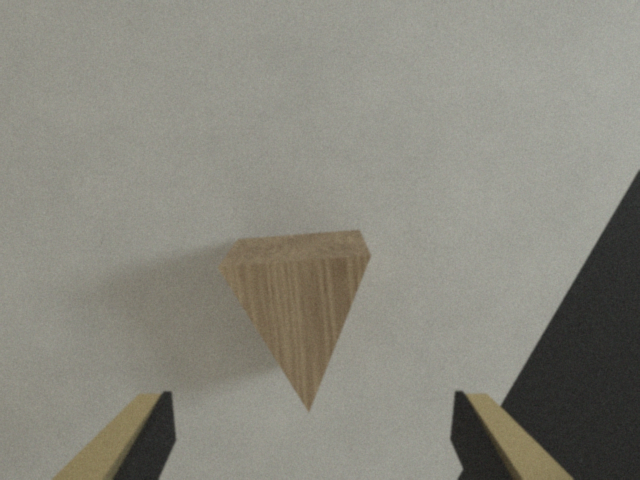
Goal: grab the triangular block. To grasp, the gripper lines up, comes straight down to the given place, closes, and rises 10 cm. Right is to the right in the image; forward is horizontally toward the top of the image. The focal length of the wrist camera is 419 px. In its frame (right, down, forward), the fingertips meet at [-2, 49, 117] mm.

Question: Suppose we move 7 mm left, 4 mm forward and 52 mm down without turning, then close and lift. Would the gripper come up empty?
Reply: Yes.
